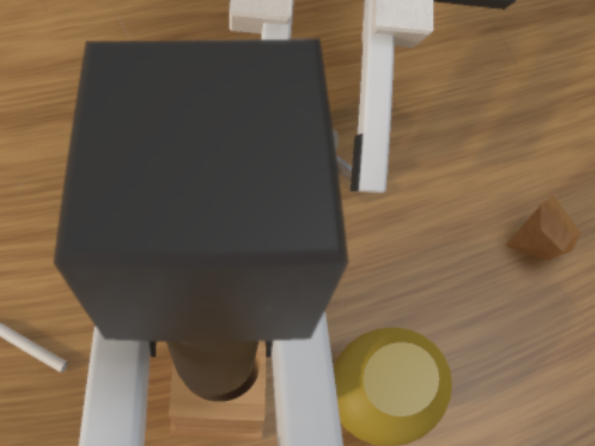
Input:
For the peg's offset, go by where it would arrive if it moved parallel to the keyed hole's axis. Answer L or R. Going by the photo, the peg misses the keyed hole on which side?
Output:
L
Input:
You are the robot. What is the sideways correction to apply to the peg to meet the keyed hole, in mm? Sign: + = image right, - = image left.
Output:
+1 mm
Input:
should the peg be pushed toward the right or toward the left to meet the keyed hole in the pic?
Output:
toward the right
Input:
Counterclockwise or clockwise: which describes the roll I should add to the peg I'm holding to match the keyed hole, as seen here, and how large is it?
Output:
Clockwise, 3°.
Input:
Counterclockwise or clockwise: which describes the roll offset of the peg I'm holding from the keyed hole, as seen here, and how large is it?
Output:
Counterclockwise, 3°.
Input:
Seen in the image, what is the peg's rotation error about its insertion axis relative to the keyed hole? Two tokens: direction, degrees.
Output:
anticlockwise 3
